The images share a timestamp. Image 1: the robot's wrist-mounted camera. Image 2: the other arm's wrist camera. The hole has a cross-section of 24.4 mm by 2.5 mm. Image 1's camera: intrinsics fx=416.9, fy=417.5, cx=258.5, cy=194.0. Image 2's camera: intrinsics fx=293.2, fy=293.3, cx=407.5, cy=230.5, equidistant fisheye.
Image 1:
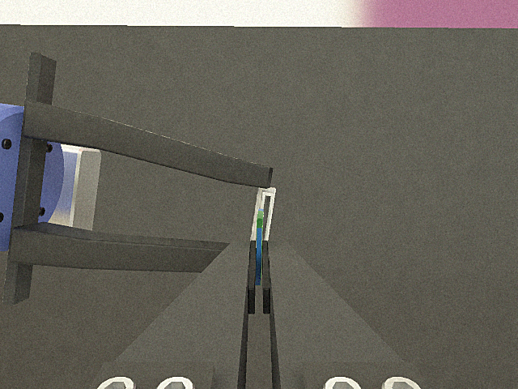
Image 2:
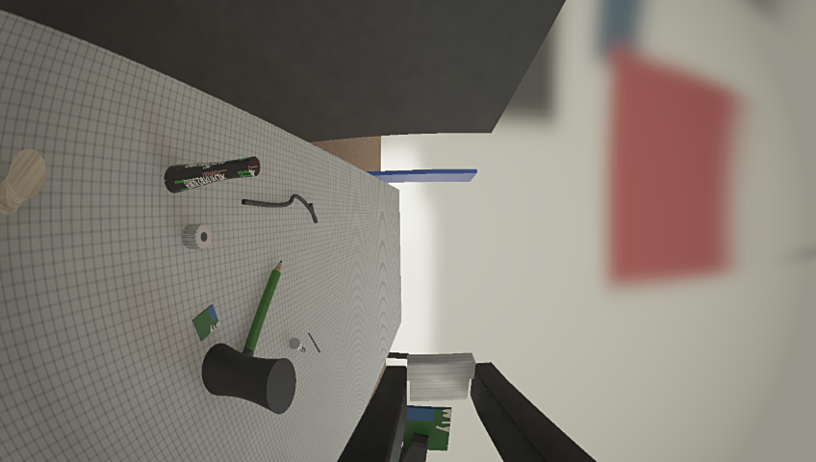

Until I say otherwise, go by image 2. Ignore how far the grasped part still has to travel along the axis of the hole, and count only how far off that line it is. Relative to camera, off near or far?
Near
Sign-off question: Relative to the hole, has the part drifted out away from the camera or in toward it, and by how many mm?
In toward the camera, 1.6 mm
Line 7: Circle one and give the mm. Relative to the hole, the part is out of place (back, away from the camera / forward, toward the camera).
Forward, toward the camera, 1.6 mm
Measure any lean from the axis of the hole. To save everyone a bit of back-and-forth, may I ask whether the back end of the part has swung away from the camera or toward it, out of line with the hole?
Toward
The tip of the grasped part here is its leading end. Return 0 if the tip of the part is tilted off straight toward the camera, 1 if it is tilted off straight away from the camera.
1
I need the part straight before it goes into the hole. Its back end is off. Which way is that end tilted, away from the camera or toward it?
Toward the camera.
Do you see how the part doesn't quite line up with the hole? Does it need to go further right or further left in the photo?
It needs to go further right.
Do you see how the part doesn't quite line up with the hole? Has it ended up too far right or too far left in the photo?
It's ended up too far left.
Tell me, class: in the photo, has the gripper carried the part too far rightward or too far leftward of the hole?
It has carried it too far leftward.
